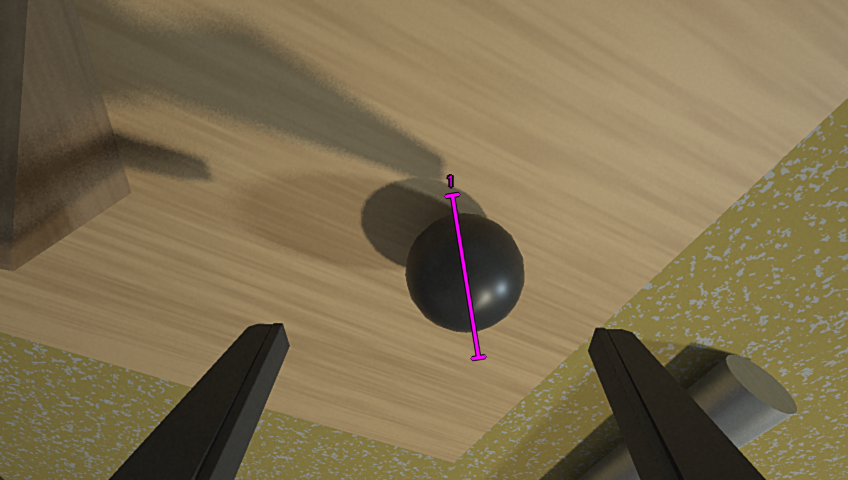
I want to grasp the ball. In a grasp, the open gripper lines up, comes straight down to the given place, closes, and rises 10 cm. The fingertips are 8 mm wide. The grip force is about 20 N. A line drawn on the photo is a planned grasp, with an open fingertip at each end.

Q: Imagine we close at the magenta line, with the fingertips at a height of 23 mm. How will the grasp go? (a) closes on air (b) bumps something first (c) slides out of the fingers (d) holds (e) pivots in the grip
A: d
